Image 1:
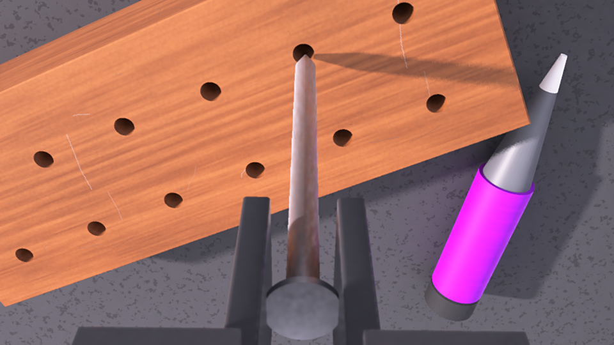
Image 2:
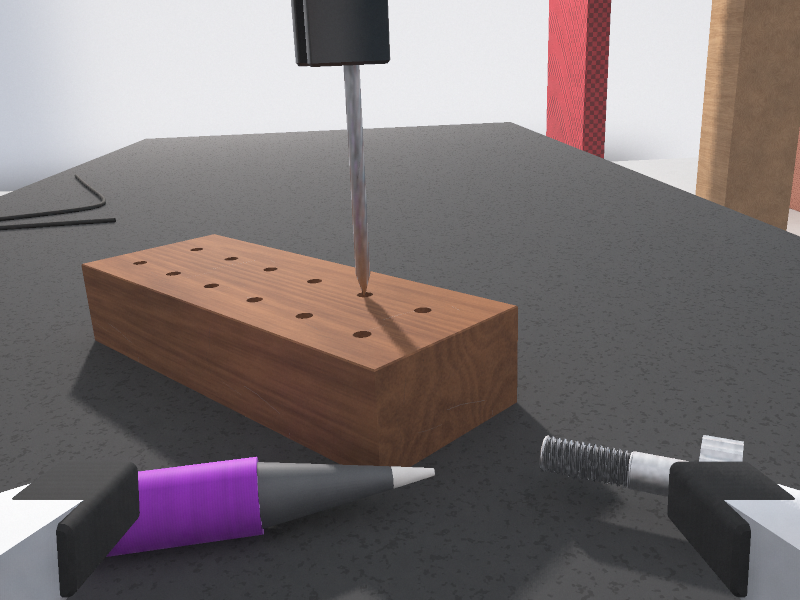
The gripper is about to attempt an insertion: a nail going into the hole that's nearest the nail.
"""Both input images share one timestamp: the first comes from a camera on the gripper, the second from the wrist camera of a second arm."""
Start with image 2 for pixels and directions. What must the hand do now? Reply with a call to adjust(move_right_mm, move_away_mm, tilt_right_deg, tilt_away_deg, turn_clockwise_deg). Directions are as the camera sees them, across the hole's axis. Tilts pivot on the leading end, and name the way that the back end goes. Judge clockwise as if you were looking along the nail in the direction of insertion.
adjust(0.2, 0.5, 0, 1, 0)

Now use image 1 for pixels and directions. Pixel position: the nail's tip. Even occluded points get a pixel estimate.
(305,55)

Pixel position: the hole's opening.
(303,54)

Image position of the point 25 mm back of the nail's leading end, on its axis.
(304,110)

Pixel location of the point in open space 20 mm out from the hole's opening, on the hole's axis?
(301,95)

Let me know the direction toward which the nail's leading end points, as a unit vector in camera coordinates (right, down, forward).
[0.00, -0.54, 0.84]

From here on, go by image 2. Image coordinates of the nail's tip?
(364,294)

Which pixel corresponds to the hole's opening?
(364,294)

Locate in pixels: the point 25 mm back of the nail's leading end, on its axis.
(359,208)

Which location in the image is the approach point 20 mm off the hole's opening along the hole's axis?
(360,226)

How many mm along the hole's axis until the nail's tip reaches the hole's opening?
0.2 mm

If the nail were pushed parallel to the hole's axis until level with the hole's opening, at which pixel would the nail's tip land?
(364,295)

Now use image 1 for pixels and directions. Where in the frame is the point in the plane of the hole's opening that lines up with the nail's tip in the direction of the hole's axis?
(305,55)
